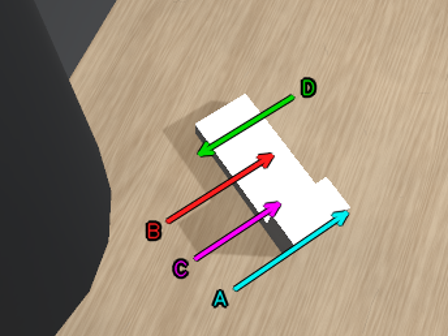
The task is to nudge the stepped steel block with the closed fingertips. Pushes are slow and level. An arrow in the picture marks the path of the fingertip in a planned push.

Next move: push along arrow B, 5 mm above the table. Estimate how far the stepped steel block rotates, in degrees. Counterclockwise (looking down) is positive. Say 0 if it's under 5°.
-35
